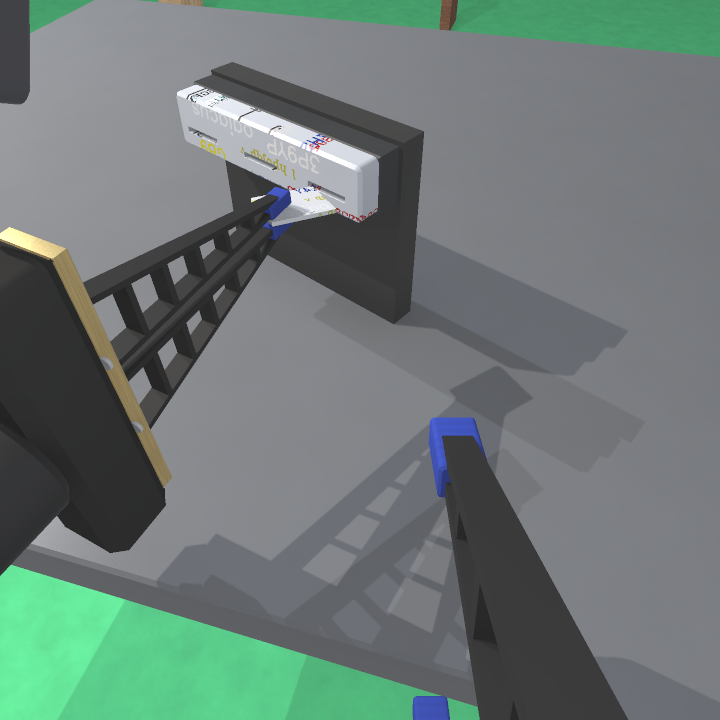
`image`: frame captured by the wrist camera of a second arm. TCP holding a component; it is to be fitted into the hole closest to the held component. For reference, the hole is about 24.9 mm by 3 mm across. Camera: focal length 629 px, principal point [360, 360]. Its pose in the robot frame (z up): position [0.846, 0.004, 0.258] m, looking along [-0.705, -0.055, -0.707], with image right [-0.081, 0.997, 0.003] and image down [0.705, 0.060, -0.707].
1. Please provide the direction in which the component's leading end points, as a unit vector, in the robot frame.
[-0.56, 0.82, -0.09]
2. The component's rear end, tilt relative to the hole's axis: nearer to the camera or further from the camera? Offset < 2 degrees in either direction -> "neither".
Further
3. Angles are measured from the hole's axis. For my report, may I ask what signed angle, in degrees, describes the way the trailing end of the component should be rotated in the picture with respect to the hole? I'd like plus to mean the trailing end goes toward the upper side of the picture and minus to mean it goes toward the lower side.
-17°
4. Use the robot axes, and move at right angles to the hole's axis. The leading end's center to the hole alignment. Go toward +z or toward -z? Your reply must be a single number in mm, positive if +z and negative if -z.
-7
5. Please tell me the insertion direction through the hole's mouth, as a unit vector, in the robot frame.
[-0.81, 0.58, 0.00]
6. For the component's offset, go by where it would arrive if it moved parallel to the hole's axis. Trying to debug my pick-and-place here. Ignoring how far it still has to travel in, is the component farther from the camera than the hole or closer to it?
Closer
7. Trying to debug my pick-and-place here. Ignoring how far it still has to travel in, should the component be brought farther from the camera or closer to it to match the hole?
Farther
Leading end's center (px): [324, 199]
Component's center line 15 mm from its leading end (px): [295, 205]
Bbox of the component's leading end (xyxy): [312, 186, 336, 212]
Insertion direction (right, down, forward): [0.65, -0.54, 0.54]
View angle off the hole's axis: 51 degrees
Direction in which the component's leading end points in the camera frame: [0.86, -0.29, 0.41]
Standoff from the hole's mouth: 14 mm
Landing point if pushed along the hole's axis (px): [344, 187]
